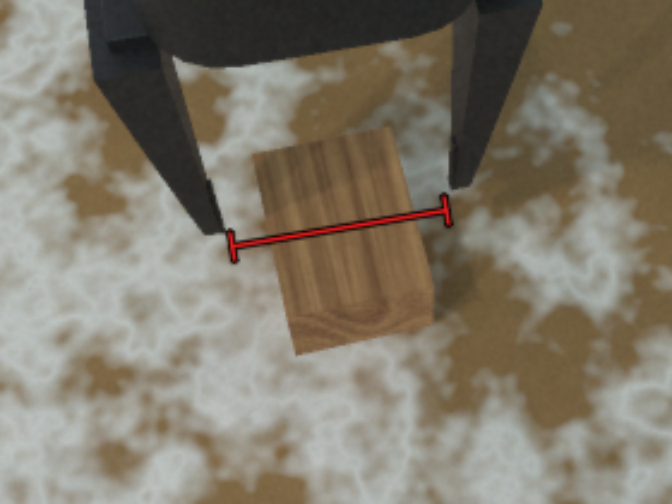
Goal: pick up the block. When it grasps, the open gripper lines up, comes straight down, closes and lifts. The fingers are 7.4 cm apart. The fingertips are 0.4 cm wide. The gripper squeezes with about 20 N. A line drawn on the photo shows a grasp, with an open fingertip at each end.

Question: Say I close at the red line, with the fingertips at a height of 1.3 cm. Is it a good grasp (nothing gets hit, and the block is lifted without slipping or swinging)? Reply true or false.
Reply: true
